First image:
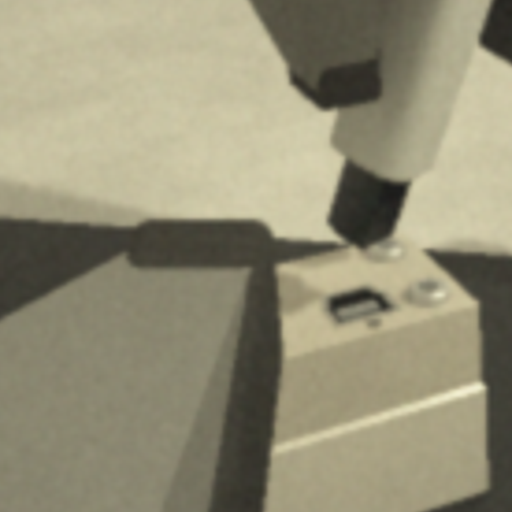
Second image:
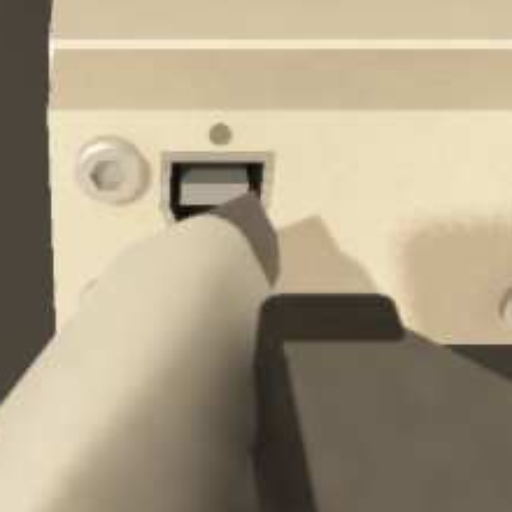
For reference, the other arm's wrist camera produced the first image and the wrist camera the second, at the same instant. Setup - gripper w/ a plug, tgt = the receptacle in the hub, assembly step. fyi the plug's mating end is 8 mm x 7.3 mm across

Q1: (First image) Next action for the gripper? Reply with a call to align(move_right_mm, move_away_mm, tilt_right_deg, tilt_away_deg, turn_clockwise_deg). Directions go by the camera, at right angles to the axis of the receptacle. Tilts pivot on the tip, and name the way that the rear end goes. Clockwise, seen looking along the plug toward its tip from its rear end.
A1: align(-1.0, 3.2, -19, 4, 32)
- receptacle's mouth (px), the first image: (356, 304)
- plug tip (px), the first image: (357, 231)
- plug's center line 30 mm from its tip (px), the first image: (420, 31)
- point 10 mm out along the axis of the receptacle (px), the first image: (351, 243)
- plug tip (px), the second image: (231, 245)
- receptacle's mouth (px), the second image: (215, 198)
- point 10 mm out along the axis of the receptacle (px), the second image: (223, 256)
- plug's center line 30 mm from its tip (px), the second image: (135, 422)
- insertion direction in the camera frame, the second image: [0.00, -0.64, 0.77]
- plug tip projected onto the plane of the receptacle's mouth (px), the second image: (219, 167)
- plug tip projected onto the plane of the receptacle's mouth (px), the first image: (364, 314)
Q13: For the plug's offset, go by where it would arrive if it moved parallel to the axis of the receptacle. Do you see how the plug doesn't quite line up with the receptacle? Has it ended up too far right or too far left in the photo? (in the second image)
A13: It's ended up too far right.
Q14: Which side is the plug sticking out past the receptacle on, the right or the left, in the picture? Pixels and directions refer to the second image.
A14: right
